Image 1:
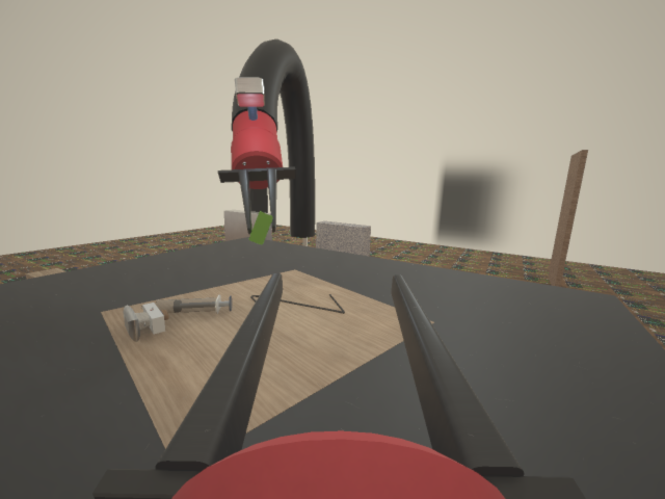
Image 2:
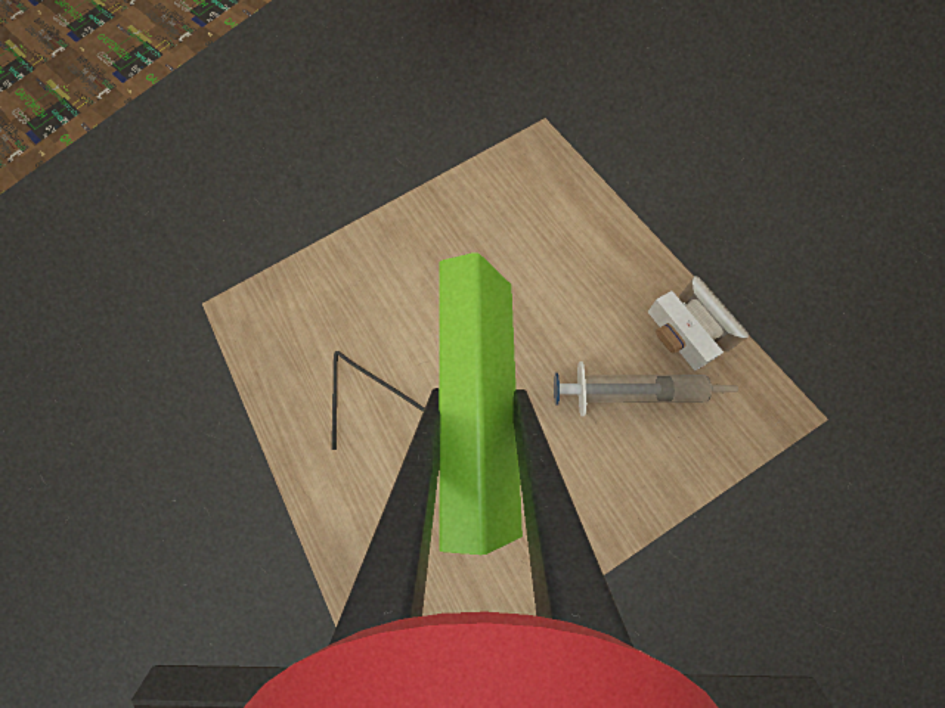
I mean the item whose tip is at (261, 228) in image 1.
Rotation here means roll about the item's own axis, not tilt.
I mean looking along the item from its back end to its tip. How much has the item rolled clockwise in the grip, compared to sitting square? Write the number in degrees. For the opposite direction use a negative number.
-26
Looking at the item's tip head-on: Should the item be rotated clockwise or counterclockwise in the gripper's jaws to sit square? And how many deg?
counterclockwise, 26°
